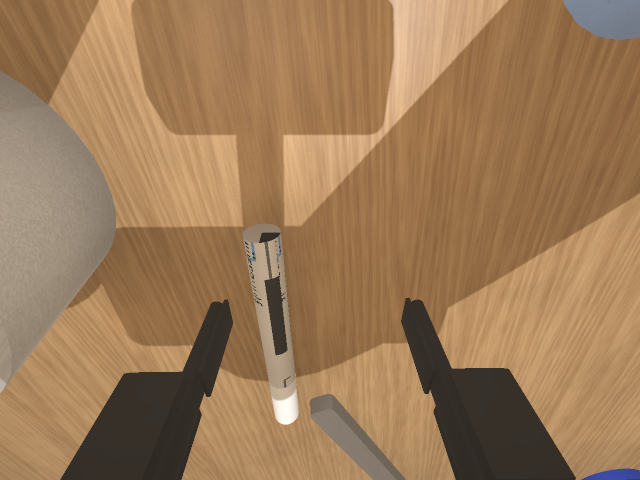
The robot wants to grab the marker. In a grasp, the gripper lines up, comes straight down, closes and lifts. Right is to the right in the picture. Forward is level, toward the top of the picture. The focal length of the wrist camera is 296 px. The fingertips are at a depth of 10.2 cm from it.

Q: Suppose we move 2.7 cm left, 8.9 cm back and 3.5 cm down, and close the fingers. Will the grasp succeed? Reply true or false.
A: true
